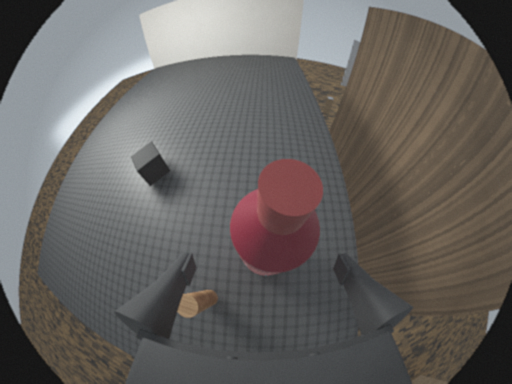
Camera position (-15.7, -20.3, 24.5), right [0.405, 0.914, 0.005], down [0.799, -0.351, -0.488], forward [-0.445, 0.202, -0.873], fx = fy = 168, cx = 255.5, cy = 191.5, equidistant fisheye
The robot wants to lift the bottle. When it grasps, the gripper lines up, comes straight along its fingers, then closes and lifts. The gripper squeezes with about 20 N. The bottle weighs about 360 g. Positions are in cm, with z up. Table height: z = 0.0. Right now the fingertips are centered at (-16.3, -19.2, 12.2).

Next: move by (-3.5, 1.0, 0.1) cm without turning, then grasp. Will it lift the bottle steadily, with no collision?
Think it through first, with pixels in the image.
Open fingertips: (194, 215) and (325, 217)
Their height above the table: 12.3 cm
Way in: clear.
The fingers overlap it by 4.0 cm from their tips.
Width at the pads: 6.7 cm
Once gripped, the pads press on it head-on.
Weight: about 360 g
Center of mass: (269, 242)
The pads can hold that.
Answer: Yes.

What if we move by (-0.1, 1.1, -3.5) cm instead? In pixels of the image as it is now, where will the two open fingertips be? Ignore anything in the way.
(216, 259) and (327, 258)

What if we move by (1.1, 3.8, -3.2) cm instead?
(248, 261) and (354, 255)
